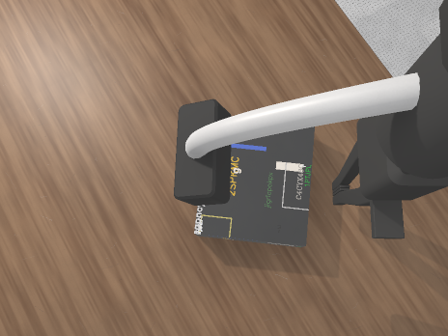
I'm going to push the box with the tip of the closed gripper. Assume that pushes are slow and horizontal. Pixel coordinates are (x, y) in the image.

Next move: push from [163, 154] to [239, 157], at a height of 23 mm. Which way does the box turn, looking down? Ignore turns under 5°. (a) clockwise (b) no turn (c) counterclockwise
a
